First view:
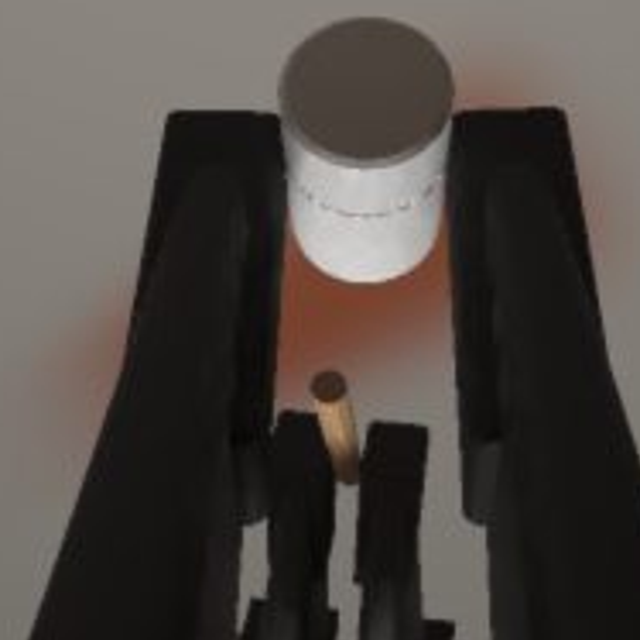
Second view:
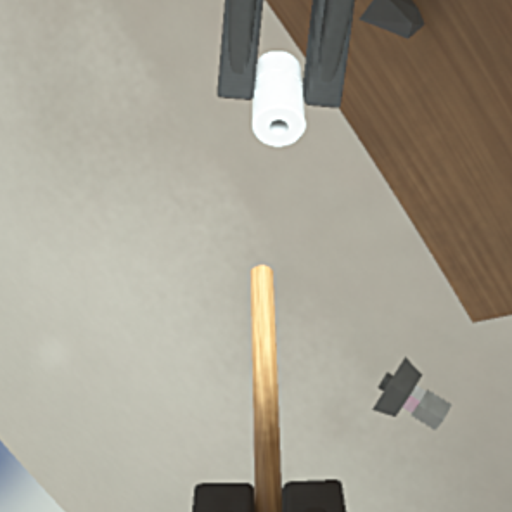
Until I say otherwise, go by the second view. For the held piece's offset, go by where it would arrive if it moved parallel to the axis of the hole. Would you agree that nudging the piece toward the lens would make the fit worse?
Yes
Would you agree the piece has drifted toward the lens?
Yes
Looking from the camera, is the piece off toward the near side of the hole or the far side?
Near side
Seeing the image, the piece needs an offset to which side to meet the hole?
The right
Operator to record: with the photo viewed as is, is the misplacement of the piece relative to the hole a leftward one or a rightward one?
Leftward
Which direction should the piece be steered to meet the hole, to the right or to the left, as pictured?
It should be steered to the right.
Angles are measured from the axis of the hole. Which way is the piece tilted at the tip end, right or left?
Left
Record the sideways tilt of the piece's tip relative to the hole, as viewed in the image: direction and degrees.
Left, 2°
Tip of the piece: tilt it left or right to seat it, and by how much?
Right by 2°
